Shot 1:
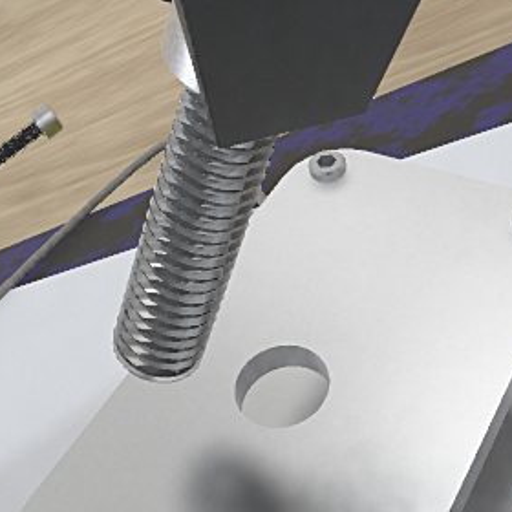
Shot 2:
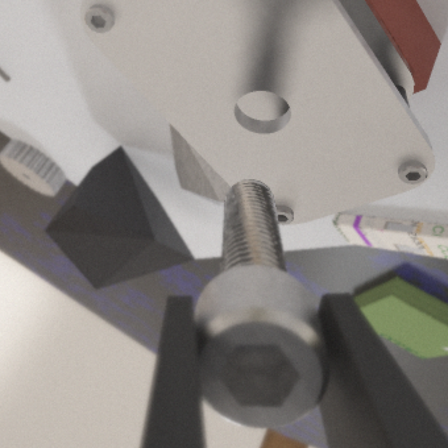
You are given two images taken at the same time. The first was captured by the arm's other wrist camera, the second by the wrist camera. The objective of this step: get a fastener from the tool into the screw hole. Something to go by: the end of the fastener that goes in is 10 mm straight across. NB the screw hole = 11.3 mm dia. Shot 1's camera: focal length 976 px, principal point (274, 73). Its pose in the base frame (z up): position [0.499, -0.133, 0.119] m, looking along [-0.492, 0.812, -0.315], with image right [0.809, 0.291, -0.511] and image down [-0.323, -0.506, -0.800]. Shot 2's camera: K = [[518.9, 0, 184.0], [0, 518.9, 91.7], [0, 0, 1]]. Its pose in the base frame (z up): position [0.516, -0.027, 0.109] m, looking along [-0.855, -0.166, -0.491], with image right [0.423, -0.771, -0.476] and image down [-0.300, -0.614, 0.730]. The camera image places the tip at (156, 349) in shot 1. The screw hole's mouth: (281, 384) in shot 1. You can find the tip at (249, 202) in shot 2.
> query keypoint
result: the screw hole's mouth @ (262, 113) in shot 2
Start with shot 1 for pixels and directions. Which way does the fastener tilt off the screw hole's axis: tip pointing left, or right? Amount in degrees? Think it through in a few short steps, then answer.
Tip at (156, 349)
20 mm back along its center line: (201, 205)
If it were straight, that would be at (104, 216)
The difference has a component of 95.6 px right
At about 10.53 px/mm, that's 95.6 / 10.53 = 9.1 mm
Its rear end leans asin(9.1 / 20) = 27° that way, so its tip points left
Final answer: 27° left
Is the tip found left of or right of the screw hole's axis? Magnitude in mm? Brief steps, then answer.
Tip at (156, 349), screw hole at (281, 384)
Gap along the axis ≈ 13.2 mm
Pushed straight in, it lands at (185, 421)
Its miss has a component of 103.1 px left
Scale that way ≈ 8.74 px/mm
Offset = 103.1 / 8.74 = 11.8 mm
Final answer: 11.8 mm left
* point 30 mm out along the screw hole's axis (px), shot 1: (228, 199)
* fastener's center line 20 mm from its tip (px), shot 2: (252, 254)
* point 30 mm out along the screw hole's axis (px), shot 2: (251, 238)
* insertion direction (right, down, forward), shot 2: [0.17, -0.62, 0.77]
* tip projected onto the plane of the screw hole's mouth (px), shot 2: (254, 154)
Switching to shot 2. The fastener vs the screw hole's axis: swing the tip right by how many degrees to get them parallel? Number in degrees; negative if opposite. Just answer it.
+4
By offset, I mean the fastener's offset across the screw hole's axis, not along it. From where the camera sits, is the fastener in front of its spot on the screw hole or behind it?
behind
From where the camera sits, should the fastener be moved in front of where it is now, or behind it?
in front
